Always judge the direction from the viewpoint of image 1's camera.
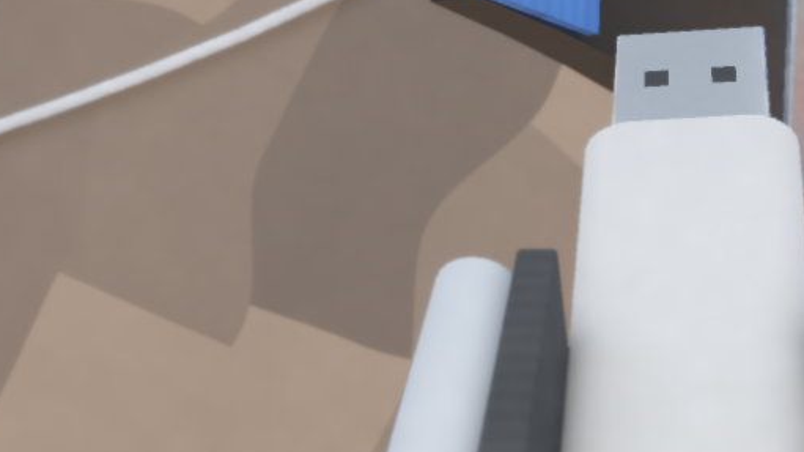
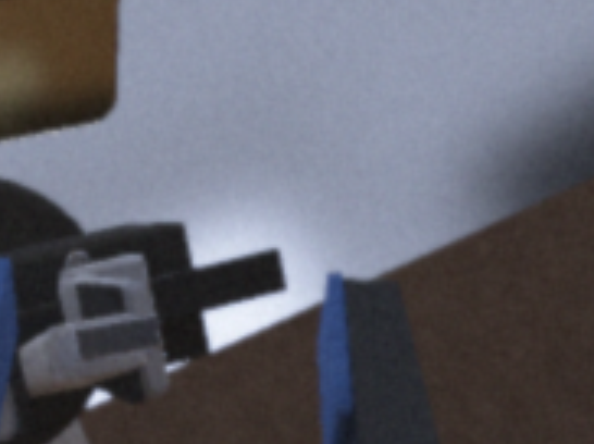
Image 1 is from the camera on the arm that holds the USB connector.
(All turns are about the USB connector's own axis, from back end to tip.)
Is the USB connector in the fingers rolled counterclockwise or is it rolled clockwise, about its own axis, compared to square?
counterclockwise
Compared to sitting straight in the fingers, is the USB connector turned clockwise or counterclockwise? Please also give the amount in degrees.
4° counterclockwise
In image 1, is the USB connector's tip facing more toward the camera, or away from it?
away
